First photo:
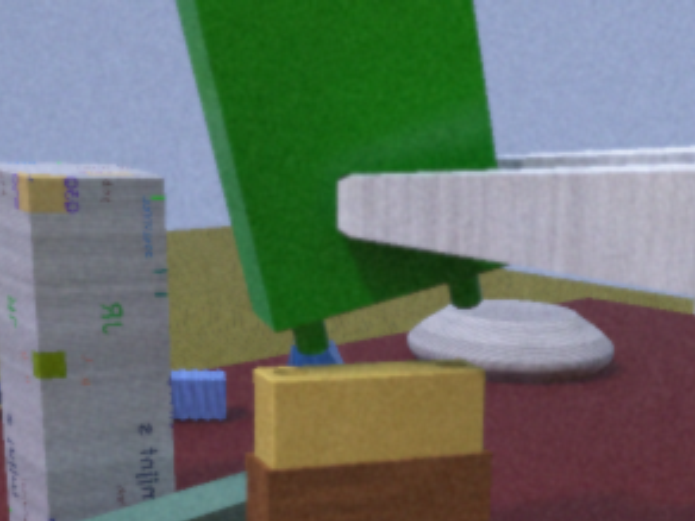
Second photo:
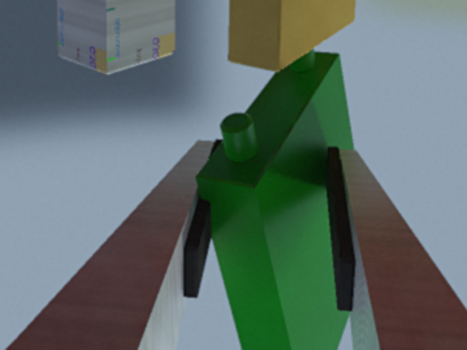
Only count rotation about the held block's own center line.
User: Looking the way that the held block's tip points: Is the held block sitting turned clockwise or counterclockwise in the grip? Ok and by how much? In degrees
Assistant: Counterclockwise, 22°
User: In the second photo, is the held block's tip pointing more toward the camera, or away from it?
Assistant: Toward
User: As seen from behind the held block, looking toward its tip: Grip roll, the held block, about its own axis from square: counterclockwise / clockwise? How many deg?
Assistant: Counterclockwise, 22°
